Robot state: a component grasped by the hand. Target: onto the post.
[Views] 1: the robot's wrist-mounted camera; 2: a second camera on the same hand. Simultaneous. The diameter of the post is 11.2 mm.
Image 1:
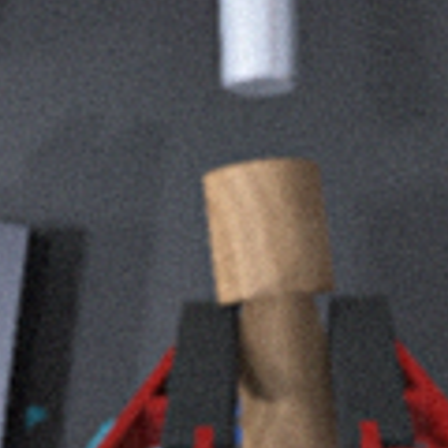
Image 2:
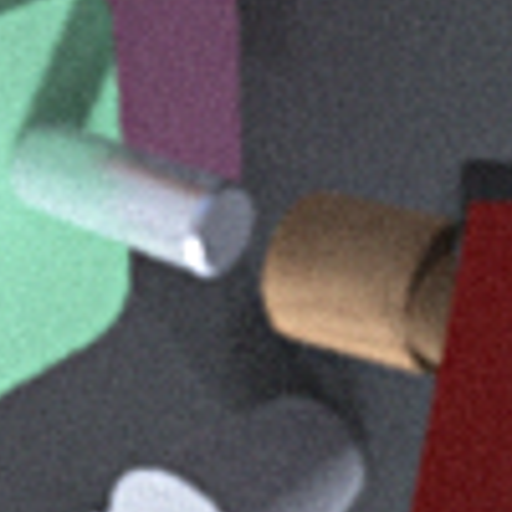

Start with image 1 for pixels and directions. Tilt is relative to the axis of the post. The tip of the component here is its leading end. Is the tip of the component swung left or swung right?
It's swung left.
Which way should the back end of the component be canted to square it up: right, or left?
It should be canted left.
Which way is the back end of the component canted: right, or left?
It's canted right.
